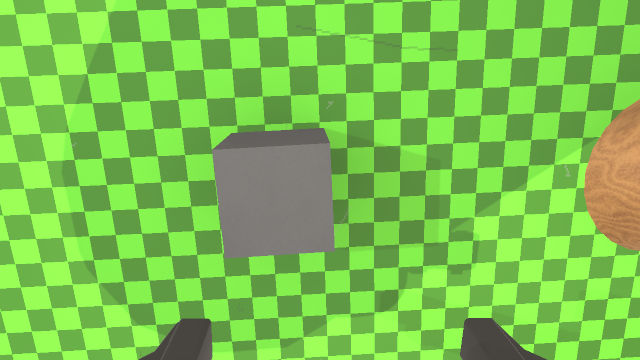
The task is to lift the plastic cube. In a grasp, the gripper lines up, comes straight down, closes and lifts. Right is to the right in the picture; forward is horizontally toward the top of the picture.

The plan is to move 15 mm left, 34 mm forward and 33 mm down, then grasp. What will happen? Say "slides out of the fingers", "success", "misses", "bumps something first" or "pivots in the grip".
success
